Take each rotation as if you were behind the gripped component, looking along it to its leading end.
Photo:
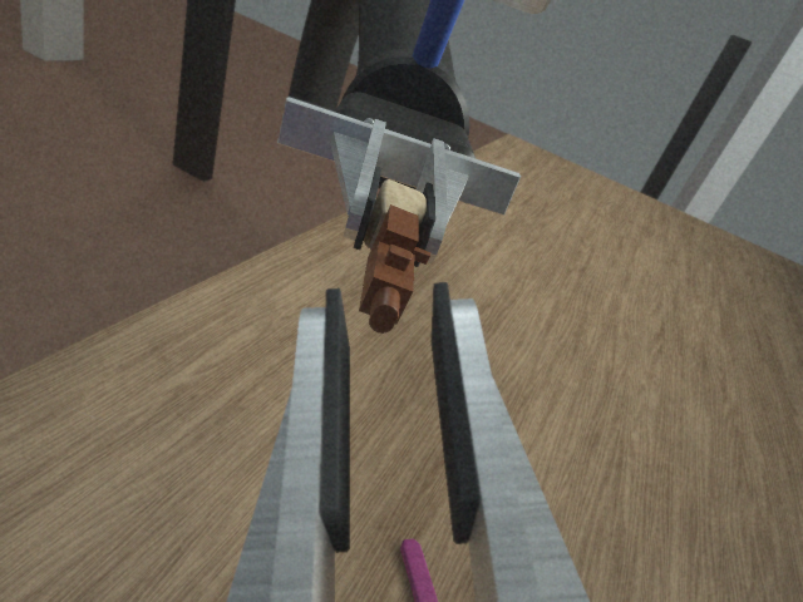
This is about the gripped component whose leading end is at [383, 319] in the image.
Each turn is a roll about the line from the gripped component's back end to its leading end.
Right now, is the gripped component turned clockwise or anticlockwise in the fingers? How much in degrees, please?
5° anticlockwise
